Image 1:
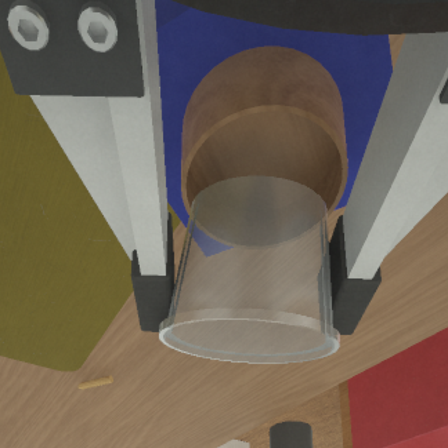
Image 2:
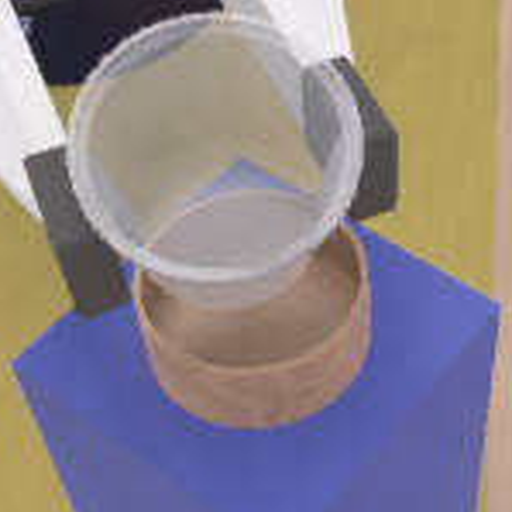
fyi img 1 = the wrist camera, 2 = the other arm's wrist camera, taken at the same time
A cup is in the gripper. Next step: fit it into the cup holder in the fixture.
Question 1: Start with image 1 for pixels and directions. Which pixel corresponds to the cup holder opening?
[262, 189]

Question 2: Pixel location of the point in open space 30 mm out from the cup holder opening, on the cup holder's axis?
[265, 293]

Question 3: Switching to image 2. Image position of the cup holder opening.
[250, 276]

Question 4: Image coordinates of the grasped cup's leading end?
[225, 219]

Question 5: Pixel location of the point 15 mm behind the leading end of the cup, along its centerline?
[220, 183]

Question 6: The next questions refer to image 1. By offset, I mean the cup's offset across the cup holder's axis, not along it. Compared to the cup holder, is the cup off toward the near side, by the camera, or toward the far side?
Toward the near side, 4 mm.

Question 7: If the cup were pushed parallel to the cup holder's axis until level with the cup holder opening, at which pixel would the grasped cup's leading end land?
[257, 175]

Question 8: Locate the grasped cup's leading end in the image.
[258, 215]

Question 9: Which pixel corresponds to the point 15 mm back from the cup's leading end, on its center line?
[252, 281]

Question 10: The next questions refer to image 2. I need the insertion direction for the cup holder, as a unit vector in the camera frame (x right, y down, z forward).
[0.02, 0.62, 0.78]

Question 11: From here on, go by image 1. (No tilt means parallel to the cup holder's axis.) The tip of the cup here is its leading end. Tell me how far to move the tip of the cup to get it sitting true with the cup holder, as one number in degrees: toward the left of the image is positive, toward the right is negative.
6°

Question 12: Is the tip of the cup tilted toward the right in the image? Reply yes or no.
yes

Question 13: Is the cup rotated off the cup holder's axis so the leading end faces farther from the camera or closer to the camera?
Closer

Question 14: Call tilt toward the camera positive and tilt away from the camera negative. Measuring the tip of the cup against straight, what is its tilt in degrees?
+18°

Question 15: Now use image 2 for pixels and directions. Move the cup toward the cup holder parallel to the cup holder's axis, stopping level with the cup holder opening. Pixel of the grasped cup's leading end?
[232, 264]
